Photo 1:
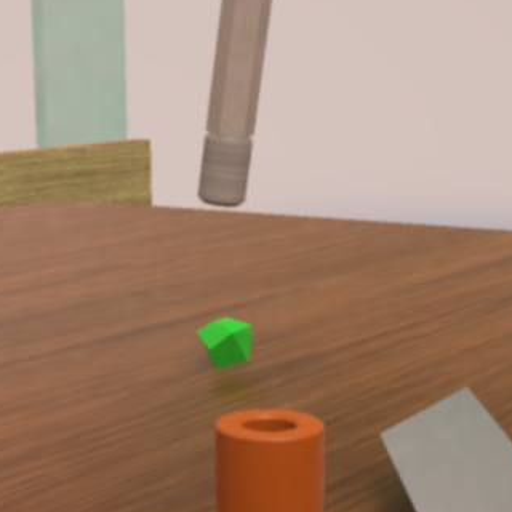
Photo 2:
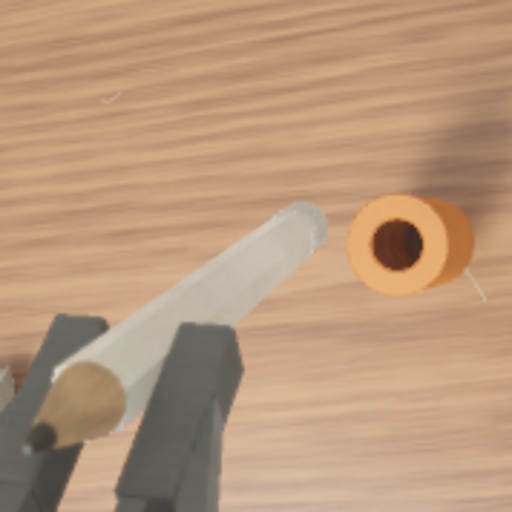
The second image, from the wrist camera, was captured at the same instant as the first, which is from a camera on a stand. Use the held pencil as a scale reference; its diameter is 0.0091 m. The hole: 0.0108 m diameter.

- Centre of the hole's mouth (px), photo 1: [269, 423]
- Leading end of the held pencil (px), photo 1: [220, 203]
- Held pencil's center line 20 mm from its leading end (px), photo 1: [234, 97]
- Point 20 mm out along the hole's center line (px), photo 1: [269, 325]
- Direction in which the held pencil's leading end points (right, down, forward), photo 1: [-0.09, 0.95, 0.29]
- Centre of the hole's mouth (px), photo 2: [397, 244]
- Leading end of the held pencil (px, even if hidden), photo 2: [304, 226]
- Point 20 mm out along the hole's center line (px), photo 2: [380, 246]
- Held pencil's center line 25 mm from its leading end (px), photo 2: [275, 248]
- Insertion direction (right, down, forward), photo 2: [0.08, -0.03, 1.00]
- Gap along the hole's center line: 45 mm
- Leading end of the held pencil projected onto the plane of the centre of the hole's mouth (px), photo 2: [352, 226]
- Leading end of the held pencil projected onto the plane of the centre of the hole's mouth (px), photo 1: [222, 429]
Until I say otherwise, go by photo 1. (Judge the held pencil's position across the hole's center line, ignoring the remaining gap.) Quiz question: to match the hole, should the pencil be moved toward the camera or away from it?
Away from it
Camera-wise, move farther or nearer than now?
Farther
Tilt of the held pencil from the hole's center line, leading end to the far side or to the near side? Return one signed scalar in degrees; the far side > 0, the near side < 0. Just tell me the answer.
4.0
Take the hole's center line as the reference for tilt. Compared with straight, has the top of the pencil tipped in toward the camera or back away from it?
It has tipped 4.0 degrees in toward the camera.
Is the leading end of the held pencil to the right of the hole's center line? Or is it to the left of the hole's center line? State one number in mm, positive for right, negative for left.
-9
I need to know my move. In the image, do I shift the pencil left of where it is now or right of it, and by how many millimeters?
Right of it, 9 mm
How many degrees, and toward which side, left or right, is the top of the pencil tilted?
7.7 degrees, right
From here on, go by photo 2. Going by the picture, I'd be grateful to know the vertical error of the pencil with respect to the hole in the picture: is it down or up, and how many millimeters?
Up, 4 mm
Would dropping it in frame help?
Yes
